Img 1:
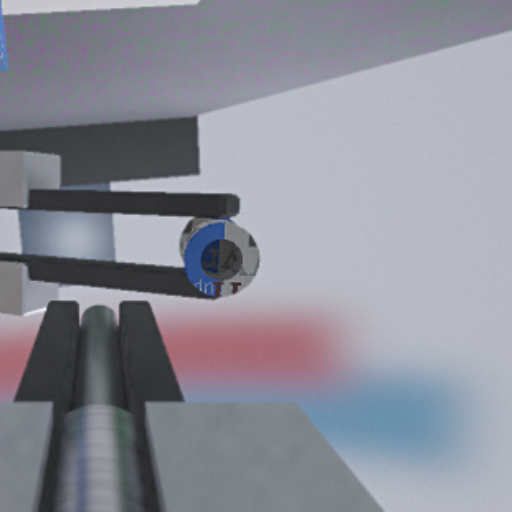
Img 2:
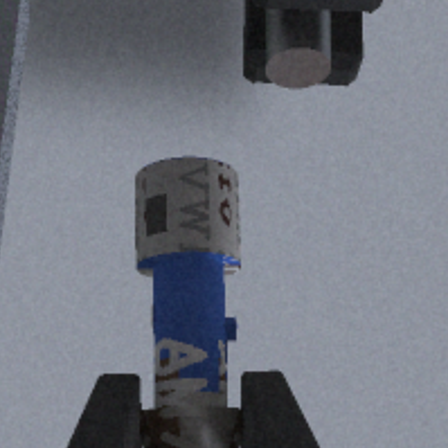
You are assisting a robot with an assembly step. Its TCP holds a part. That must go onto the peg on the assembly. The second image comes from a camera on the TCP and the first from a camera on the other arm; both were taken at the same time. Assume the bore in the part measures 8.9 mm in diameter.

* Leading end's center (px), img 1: [221, 259]
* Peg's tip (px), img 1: [99, 322]
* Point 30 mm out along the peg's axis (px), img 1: [99, 293]
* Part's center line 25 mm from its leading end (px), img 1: [214, 249]
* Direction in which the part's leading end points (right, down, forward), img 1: [-0.12, 0.16, -0.98]
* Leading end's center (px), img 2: [186, 177]
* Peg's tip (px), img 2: [298, 69]
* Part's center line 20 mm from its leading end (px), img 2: [189, 302]
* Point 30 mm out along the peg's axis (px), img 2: [299, 291]
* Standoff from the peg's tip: 0.11 cm
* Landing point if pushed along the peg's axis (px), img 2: [186, 171]
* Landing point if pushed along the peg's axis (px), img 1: [222, 260]
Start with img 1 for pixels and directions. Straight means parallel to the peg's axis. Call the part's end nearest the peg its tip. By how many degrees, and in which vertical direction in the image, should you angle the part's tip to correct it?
3° down
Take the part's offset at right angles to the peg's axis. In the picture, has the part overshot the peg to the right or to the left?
It has overshot to the right.
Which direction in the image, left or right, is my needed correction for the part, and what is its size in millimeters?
Left, 26.3 mm
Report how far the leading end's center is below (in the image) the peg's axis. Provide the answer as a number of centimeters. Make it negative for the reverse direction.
-1.36
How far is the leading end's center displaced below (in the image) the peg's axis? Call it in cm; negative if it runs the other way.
-1.36
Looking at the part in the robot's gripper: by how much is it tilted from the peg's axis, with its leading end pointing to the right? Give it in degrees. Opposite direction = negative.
-7
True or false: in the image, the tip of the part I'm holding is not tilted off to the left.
False
